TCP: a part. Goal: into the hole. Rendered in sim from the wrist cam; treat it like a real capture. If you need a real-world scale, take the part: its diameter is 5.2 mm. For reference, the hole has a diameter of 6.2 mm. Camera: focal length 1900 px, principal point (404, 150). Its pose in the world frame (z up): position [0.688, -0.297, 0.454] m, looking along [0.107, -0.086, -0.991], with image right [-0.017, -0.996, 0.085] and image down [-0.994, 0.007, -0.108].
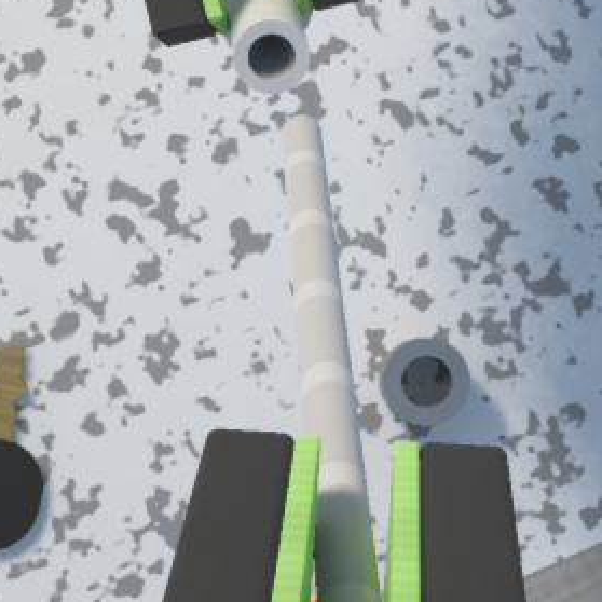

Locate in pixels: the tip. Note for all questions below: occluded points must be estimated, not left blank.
(301, 133)
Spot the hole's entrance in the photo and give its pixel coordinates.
(271, 57)
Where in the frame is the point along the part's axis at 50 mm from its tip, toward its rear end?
(319, 307)
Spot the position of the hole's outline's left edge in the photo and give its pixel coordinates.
(247, 57)
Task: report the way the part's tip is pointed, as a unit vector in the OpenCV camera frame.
[-0.09, -0.38, 0.92]
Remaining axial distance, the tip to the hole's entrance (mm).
Can't tell exactly from nearly end-on: about 0 to 17 mm. A side view would help.
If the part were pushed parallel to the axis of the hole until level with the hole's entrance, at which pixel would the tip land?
(300, 130)
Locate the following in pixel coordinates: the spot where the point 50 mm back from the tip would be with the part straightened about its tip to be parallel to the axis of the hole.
(327, 259)
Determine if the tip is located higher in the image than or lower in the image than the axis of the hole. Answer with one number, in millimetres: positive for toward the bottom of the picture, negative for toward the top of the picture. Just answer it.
9.9
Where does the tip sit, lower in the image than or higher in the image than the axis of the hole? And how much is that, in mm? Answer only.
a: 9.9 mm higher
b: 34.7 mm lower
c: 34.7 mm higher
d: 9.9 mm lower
d
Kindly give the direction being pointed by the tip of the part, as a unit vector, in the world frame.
[0.47, 0.01, -0.88]
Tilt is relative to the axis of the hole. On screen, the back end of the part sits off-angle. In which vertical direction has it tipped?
Down
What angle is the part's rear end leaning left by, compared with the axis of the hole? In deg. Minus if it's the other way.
1
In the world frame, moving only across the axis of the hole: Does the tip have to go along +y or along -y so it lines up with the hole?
+y
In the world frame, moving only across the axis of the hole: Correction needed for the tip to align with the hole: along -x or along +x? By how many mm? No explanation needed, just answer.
+x, 9.1 mm
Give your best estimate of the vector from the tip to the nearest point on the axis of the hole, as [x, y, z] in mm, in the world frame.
[9.1, 3.8, 3.8]
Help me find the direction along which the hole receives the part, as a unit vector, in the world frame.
[0.37, 0.02, -0.93]
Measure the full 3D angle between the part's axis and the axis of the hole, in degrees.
6°
